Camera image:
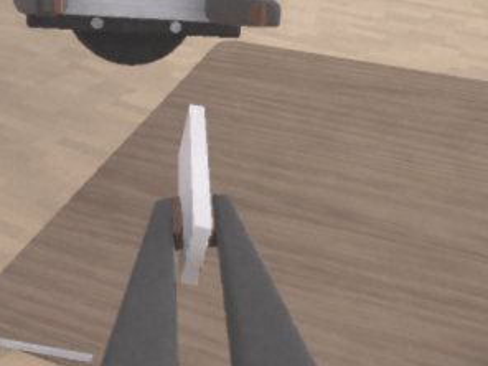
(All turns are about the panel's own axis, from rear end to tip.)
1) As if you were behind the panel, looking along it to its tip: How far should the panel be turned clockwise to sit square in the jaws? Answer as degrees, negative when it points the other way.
-15

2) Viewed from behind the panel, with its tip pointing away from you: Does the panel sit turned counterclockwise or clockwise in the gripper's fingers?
clockwise

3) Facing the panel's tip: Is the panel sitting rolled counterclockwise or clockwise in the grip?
counterclockwise

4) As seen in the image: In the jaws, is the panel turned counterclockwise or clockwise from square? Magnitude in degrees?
15° clockwise
